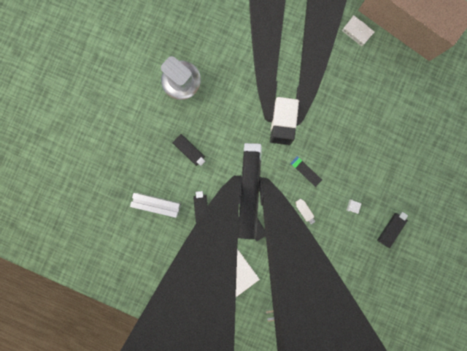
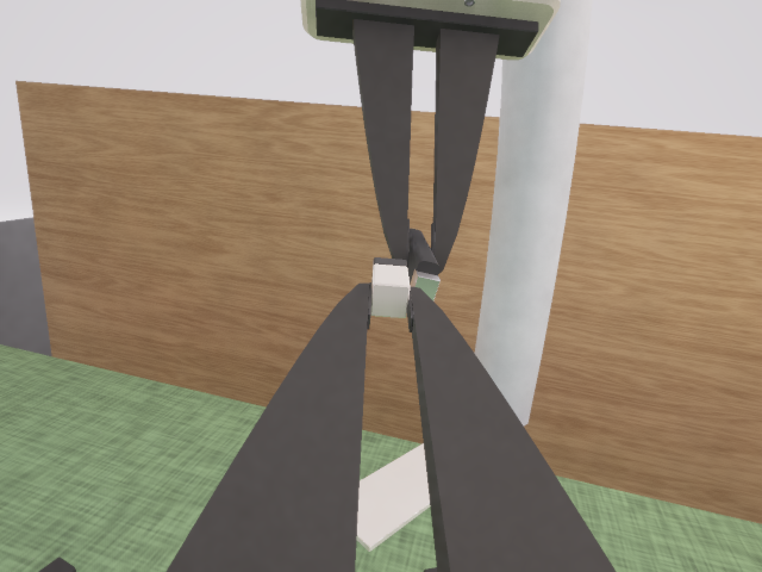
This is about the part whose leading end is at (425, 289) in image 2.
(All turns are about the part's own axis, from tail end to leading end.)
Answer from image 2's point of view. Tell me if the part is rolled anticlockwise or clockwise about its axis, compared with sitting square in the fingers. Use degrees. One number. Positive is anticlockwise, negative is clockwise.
-10
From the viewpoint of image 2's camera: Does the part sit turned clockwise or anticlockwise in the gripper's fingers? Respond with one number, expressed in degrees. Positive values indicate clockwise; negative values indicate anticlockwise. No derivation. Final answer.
10
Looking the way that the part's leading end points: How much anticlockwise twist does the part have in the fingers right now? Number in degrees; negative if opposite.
10
